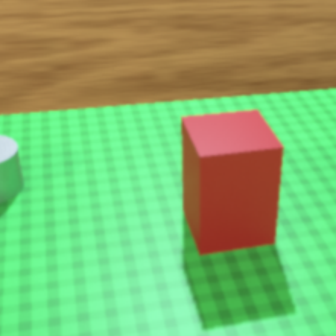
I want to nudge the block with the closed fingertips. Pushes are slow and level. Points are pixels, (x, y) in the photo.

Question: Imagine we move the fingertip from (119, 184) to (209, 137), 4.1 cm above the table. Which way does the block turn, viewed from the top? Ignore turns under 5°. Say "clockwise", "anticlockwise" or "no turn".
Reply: clockwise

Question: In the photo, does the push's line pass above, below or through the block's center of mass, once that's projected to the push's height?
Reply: Above it

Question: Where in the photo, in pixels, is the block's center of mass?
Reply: (229, 181)
